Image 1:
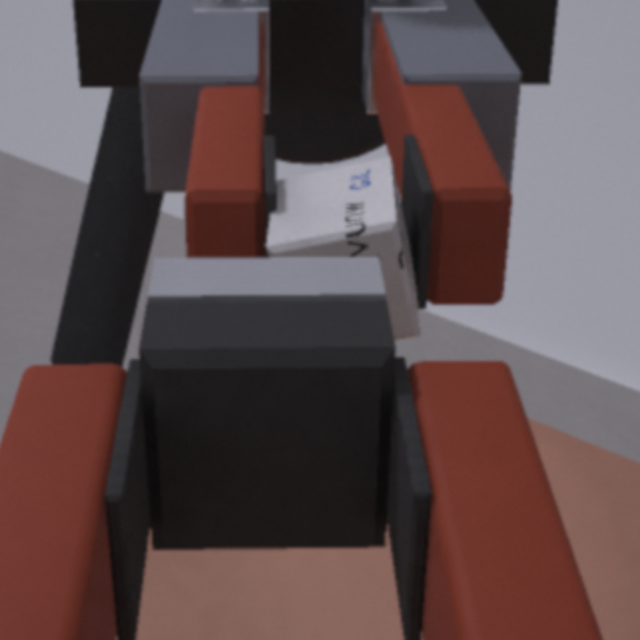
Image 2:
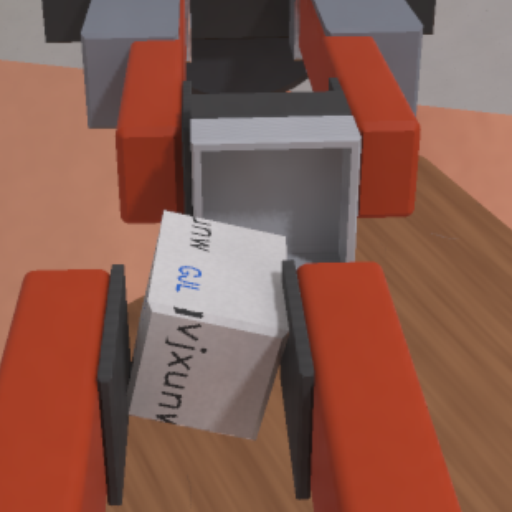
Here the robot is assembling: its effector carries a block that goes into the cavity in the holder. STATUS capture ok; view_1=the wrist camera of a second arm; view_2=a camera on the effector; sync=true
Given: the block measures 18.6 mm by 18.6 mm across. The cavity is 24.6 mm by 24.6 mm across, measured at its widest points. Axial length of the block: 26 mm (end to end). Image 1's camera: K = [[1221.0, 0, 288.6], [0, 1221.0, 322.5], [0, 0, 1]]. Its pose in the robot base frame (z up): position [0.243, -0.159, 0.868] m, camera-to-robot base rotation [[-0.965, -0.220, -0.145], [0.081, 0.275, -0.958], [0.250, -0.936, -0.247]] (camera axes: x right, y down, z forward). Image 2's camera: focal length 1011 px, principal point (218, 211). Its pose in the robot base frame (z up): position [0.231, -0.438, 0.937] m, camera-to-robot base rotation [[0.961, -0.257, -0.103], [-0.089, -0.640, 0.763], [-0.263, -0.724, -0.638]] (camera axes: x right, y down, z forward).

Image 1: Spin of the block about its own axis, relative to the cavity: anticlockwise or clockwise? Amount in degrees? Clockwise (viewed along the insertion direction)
14° clockwise
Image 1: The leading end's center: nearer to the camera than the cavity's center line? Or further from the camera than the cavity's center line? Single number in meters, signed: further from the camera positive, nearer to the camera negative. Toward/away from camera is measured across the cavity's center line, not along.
0.0014
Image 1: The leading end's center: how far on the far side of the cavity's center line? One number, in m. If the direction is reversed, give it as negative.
0.0014
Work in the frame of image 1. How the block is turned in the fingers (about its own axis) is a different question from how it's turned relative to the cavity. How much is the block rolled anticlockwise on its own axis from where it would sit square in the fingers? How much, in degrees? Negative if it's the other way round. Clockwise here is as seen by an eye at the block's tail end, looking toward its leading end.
-14
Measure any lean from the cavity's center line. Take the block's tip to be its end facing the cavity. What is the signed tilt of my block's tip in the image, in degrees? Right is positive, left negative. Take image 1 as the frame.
-3°
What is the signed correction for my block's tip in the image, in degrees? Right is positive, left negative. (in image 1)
3°
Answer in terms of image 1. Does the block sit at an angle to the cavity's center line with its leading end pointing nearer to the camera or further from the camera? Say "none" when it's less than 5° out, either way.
none
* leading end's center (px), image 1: (344, 294)
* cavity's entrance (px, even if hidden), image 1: (267, 352)
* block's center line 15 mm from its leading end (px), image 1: (344, 249)
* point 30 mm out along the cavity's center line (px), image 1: (266, 251)
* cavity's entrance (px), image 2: (275, 216)
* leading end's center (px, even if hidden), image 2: (211, 272)
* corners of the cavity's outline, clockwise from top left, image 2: (200, 151), (351, 147), (345, 277), (204, 281)
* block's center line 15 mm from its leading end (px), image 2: (207, 327)
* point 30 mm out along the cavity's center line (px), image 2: (291, 312)
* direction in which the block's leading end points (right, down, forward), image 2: [0.04, -0.46, 0.89]
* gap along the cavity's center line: 0.0171 m
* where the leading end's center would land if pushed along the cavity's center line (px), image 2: (209, 221)
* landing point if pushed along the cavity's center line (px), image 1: (352, 355)
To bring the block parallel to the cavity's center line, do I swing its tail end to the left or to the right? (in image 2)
right
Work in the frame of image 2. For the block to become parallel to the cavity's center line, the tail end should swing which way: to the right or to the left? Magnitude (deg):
4° right
